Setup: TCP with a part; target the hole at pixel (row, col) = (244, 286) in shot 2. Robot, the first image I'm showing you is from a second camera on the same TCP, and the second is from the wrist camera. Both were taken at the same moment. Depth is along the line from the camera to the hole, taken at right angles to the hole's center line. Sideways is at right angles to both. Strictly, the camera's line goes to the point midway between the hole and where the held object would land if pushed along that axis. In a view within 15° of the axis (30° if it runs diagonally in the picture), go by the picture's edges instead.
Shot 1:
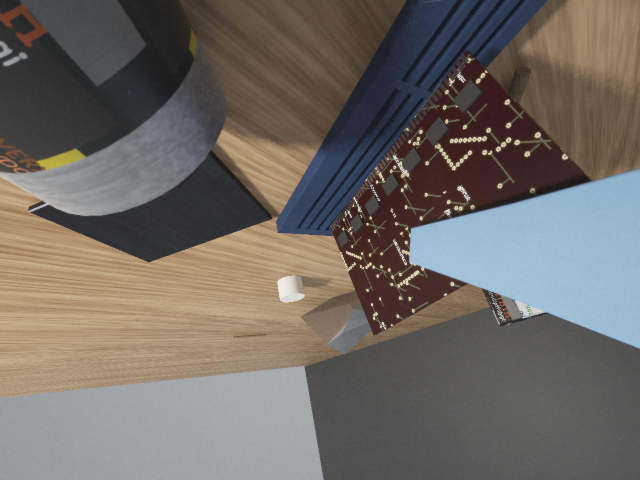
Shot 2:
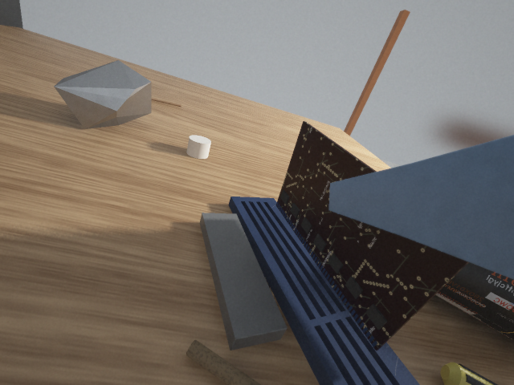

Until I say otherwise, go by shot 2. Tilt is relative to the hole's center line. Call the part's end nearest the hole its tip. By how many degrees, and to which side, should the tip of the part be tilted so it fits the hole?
2° to the left
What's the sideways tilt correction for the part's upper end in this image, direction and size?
Right, 2°
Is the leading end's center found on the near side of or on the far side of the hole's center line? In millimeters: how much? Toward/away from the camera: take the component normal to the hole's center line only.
15.7 mm to the near side
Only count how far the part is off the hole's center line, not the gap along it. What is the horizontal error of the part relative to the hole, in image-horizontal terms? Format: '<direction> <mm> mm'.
right 18.3 mm
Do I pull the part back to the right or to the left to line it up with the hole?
left
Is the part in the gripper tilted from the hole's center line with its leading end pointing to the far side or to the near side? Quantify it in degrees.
7° to the far side
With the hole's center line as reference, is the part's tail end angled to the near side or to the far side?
near side
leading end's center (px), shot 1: (380, 162)
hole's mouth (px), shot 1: (347, 178)
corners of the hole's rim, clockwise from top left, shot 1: (407, 94), (414, 97), (311, 228), (306, 228)
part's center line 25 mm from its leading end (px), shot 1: (405, 206)
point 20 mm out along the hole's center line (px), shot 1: (357, 209)
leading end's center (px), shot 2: (313, 259)
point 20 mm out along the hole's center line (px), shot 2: (297, 220)
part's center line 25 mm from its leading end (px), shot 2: (330, 226)
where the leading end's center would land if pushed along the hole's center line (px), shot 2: (306, 272)
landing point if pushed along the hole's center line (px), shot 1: (373, 144)
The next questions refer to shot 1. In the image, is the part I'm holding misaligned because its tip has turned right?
No
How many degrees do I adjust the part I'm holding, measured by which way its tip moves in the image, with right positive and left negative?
6°
